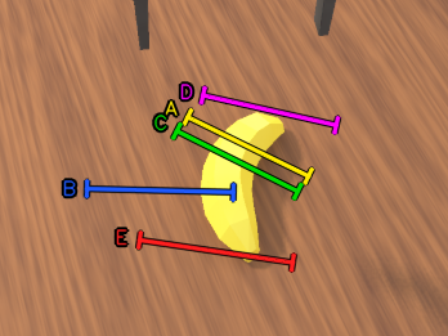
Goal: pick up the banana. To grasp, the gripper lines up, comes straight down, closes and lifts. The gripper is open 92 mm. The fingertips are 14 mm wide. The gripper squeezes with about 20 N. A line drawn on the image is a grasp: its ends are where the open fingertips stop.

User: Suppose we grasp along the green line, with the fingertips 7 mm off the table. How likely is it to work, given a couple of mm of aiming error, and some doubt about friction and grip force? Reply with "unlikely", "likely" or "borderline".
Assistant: likely
